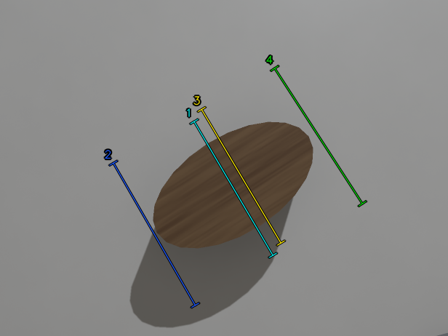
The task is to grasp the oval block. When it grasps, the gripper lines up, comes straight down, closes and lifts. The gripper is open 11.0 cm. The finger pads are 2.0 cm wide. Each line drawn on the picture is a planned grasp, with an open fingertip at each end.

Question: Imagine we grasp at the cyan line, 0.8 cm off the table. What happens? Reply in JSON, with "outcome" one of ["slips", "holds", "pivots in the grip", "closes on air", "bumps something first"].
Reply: {"outcome": "holds"}
